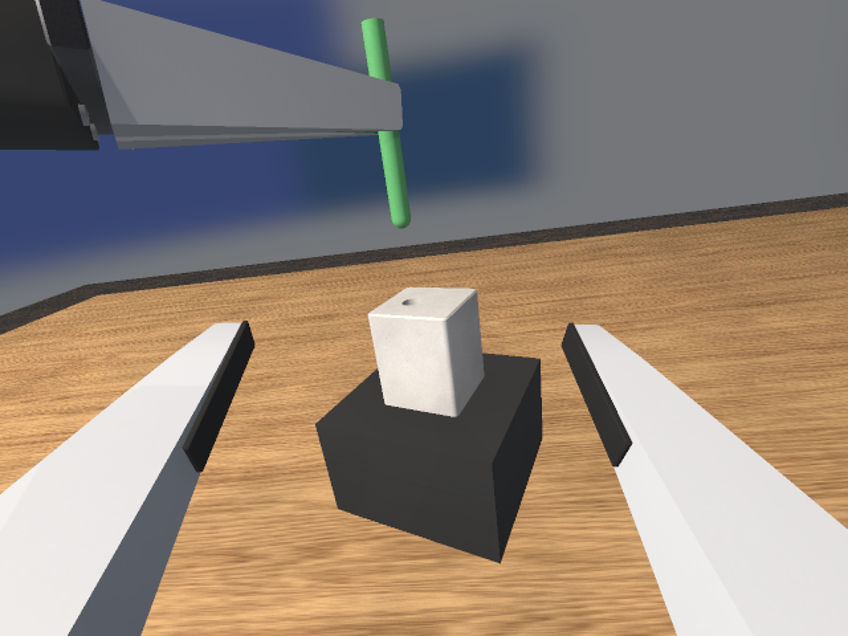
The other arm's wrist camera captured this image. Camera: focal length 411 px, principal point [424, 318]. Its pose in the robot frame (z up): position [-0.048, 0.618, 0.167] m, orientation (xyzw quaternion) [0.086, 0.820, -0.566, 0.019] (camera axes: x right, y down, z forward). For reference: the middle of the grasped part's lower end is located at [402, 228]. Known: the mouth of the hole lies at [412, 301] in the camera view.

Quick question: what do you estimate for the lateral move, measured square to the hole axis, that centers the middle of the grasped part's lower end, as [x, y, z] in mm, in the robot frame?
[0.6, -0.1, 0.0]
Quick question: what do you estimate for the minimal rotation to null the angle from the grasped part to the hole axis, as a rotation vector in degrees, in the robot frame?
[0, 0, 0]
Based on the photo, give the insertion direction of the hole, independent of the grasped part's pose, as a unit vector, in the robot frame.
[0.00, 0.00, -1.00]
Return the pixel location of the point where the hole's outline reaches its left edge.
[401, 303]
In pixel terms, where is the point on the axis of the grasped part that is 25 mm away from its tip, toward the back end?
[394, 170]
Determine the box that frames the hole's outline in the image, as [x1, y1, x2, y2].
[401, 298, 422, 305]
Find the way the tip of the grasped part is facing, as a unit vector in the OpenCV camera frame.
[0.13, 0.92, 0.37]
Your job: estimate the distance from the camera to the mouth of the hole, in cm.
19.9 cm
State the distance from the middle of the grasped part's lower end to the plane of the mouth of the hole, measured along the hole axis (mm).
35.5
